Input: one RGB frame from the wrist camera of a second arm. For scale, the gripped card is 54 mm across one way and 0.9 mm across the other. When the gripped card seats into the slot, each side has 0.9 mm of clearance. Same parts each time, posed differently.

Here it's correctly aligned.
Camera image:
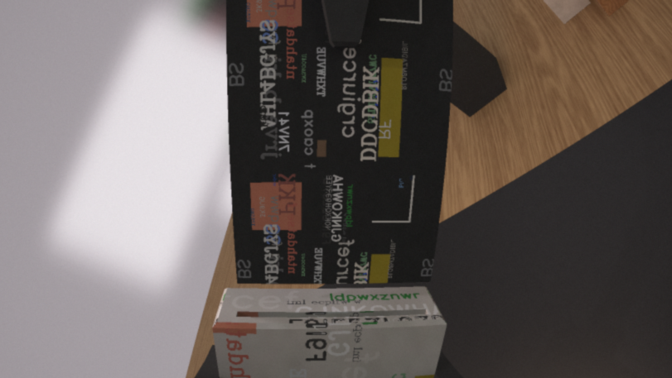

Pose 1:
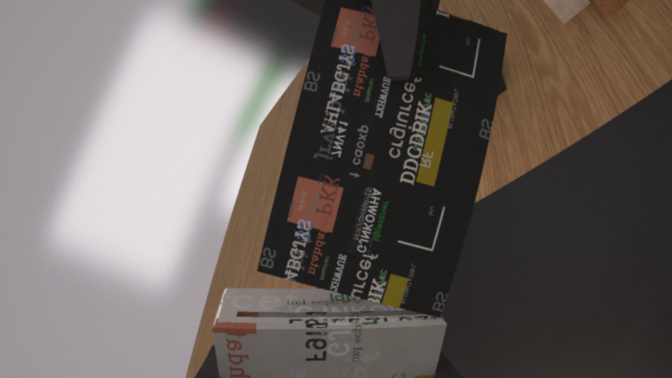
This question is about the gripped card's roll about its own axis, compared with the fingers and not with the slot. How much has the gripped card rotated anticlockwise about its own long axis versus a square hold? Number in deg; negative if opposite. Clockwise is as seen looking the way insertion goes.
22
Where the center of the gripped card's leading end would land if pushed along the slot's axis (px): [348, 314]
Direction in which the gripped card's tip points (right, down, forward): [-0.24, 0.96, 0.12]

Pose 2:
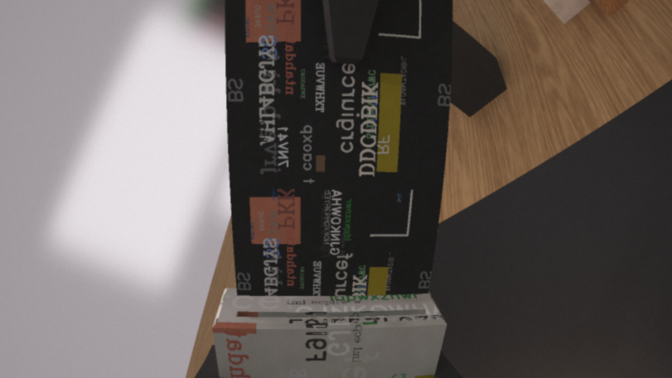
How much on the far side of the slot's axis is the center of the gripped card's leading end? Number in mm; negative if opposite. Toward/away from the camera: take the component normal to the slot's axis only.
-0.3
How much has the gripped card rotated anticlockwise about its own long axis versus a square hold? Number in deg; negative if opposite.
-6
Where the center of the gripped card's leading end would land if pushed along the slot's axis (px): [333, 315]
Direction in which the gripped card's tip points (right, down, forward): [0.00, 0.93, 0.36]

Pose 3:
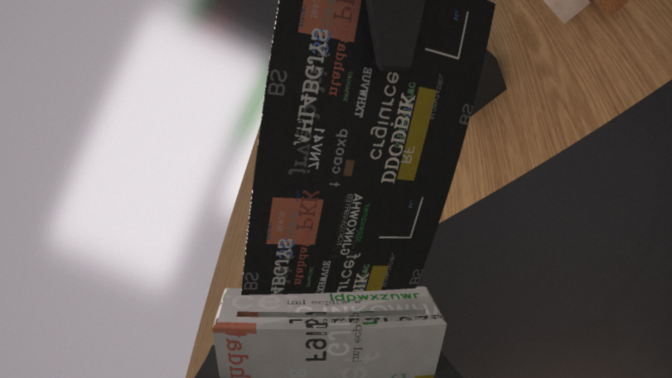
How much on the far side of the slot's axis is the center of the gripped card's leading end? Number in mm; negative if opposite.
2.5
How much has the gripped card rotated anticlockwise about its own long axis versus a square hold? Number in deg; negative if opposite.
15
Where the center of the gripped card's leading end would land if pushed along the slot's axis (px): [334, 309]
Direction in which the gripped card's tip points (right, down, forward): [-0.15, 0.89, 0.44]

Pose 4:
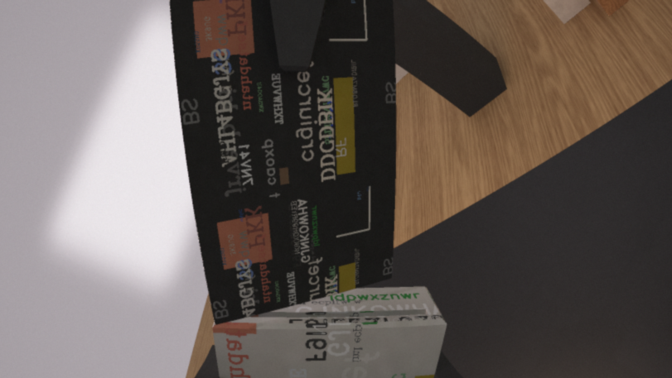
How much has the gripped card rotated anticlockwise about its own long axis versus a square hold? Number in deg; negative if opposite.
24
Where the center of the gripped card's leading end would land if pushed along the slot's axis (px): [309, 314]
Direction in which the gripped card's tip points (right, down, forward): [0.06, 0.92, 0.39]

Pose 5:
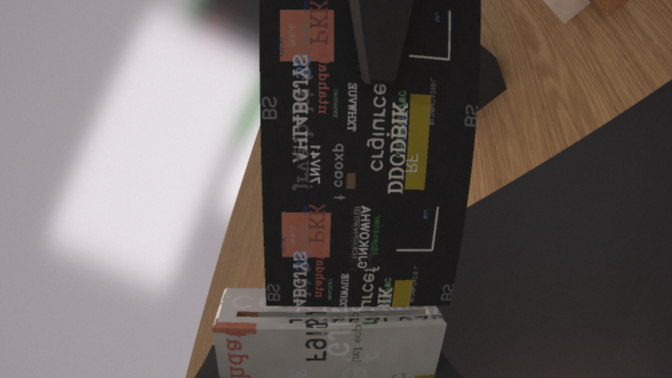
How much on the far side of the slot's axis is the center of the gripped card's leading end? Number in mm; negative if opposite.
2.0
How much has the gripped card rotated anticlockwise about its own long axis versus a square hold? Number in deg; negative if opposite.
-10
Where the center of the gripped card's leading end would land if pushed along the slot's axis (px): [359, 312]
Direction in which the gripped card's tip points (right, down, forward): [0.00, 0.93, 0.36]

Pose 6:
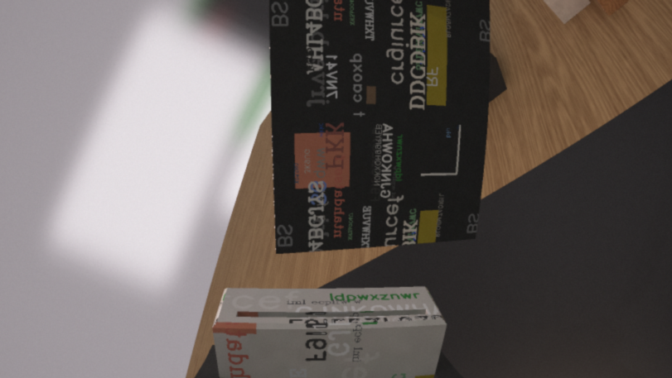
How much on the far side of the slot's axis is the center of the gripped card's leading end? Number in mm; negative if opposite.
-3.0
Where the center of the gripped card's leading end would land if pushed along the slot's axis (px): [375, 323]
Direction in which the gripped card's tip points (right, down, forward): [0.02, 0.94, 0.34]

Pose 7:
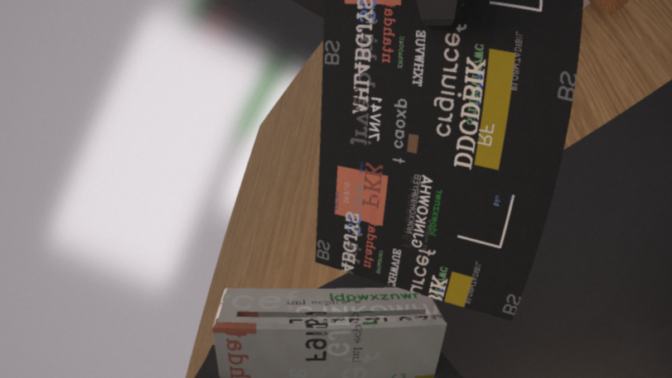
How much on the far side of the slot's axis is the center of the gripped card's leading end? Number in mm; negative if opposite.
-6.7
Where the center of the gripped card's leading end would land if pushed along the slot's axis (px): [403, 334]
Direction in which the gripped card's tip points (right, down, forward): [-0.02, 0.89, 0.45]
